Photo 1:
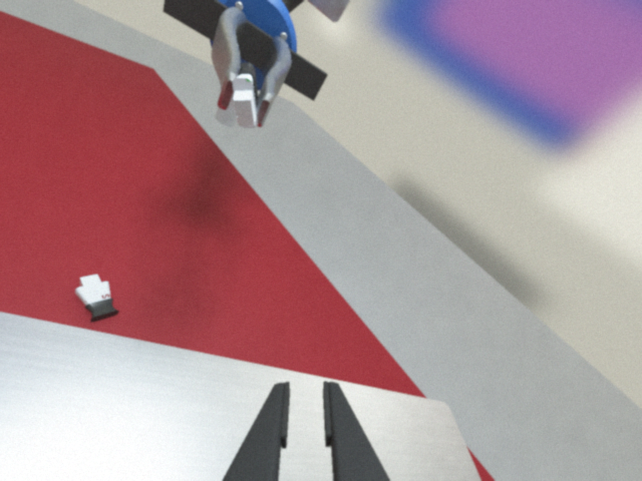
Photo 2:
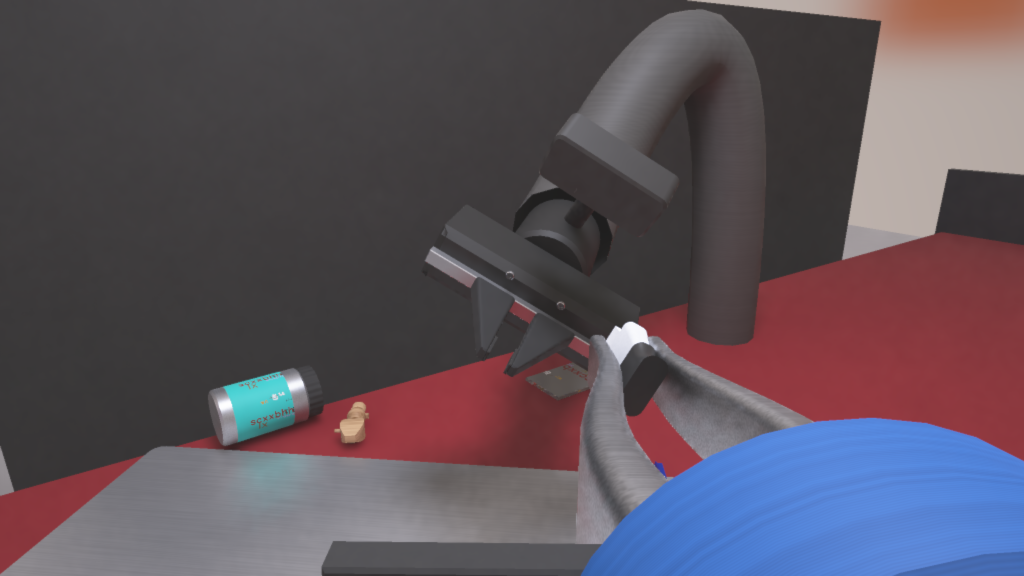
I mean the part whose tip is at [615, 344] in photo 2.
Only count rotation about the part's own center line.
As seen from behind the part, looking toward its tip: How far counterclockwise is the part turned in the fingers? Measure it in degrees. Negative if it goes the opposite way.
-29
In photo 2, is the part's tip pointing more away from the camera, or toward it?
Away
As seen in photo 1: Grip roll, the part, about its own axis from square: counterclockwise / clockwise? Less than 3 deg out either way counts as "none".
Counterclockwise
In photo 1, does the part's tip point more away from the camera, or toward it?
Toward
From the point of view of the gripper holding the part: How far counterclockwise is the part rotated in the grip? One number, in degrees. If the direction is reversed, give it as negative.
-29
